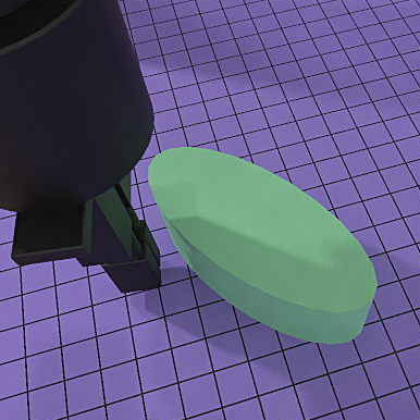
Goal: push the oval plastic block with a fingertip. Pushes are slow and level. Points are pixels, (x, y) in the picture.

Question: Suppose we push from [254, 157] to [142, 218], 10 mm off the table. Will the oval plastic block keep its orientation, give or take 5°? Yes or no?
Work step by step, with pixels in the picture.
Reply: In the picture, it goes mostly left.
The center of mass is at [257, 244]. Projected to the push's height, it's at [258, 254].
The push's line passes above the center of mass.
Pushing left, above the center of mass, turns it counterclockwise.
Answer: No
